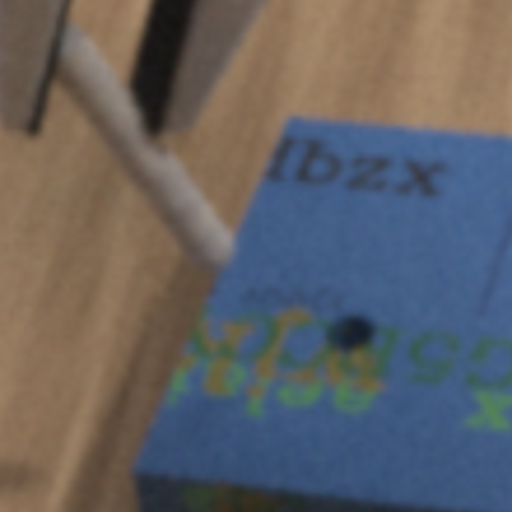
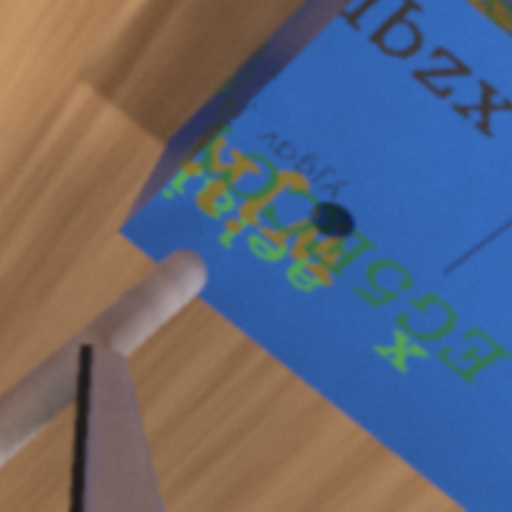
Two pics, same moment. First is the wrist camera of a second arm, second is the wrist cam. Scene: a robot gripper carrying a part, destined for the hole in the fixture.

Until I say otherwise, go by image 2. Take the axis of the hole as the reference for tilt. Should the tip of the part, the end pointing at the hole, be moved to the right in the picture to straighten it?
No
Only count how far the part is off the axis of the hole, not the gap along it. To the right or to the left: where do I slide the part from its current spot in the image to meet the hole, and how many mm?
To the right, 12.3 mm
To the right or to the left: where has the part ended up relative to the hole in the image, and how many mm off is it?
To the left, 12.3 mm
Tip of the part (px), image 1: (220, 263)
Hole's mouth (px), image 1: (349, 331)
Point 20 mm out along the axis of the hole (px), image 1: (329, 188)
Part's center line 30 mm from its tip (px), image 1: (82, 73)
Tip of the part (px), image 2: (198, 261)
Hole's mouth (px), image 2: (331, 221)
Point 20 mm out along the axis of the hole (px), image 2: (288, 347)
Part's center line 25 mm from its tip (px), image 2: (37, 397)
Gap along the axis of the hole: 13.0 mm
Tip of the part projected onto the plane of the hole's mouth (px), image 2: (232, 187)
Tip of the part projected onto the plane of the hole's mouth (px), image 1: (235, 356)
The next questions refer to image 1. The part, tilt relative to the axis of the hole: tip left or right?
Right
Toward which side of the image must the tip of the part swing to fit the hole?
Left
